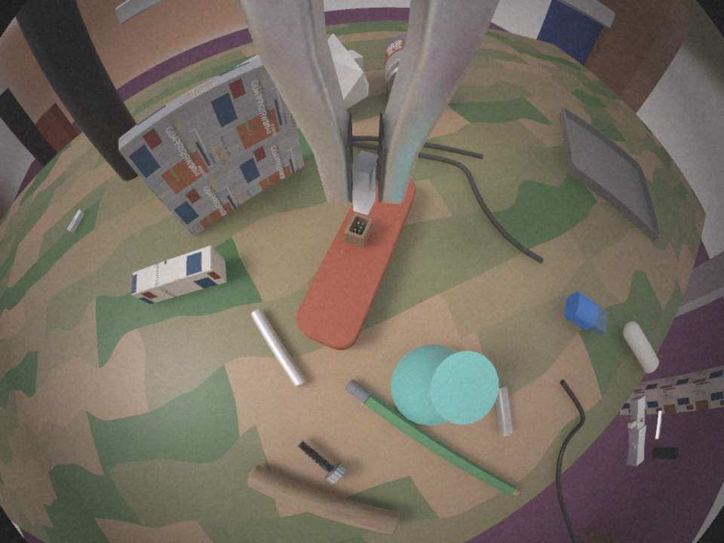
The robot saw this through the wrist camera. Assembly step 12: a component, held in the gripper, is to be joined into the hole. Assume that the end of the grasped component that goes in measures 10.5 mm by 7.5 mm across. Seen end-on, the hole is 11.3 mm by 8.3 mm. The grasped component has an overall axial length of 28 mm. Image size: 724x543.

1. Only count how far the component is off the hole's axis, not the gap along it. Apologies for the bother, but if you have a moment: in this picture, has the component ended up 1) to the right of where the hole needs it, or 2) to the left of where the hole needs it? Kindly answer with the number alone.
1

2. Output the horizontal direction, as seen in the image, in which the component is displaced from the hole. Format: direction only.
right

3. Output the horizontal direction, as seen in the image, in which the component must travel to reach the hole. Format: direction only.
left

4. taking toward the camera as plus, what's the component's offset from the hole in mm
+5.9 mm

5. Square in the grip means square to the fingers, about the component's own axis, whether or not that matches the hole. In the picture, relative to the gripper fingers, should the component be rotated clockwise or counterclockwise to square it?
It should be rotated counterclockwise.

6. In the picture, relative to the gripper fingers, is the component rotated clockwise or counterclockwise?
It's rotated clockwise.

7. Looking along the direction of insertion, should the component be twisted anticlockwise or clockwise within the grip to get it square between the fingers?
anticlockwise
